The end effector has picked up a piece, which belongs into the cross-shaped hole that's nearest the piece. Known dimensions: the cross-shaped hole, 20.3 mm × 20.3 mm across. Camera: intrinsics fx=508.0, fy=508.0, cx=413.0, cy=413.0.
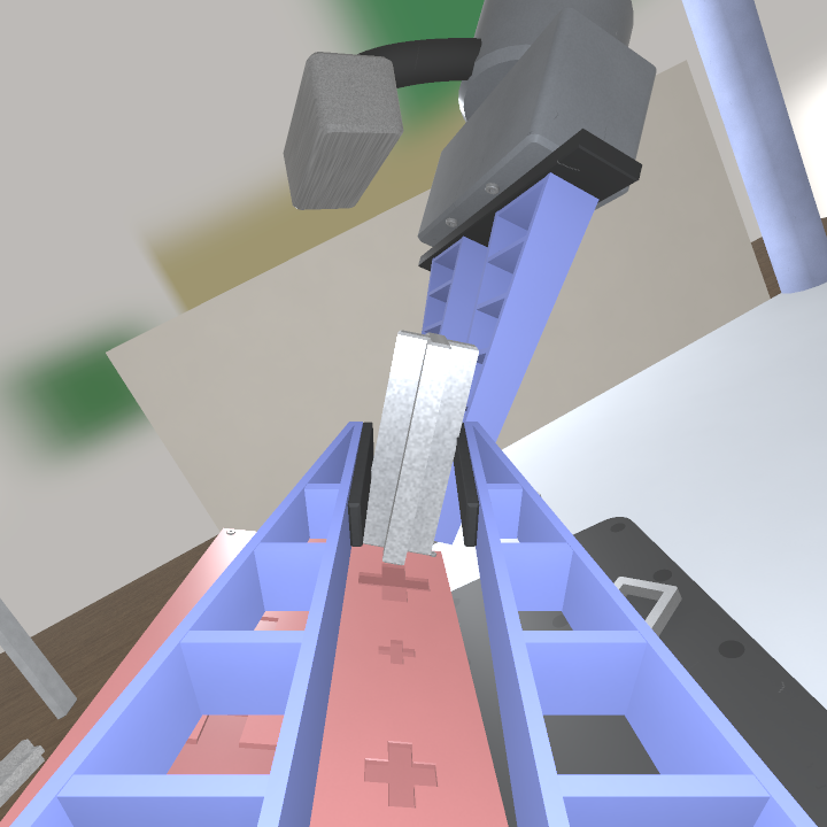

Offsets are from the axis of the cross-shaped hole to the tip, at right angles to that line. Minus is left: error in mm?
-11.2 mm

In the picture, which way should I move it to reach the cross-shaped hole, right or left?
right

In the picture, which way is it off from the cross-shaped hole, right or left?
left

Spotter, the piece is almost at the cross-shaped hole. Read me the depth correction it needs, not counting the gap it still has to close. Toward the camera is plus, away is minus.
-2.0 mm

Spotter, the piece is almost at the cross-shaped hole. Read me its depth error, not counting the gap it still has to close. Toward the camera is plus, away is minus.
+2.0 mm

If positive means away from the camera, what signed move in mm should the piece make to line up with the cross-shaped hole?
+2.0 mm

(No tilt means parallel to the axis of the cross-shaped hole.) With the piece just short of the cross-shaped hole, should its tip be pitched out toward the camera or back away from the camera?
Out toward the camera

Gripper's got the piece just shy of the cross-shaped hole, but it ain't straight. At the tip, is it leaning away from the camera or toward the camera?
Away

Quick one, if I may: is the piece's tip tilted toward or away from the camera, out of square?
Away

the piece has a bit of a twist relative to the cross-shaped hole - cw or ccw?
cw

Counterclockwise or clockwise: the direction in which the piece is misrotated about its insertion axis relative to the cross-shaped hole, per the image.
clockwise

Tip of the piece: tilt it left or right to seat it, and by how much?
Right by 4°
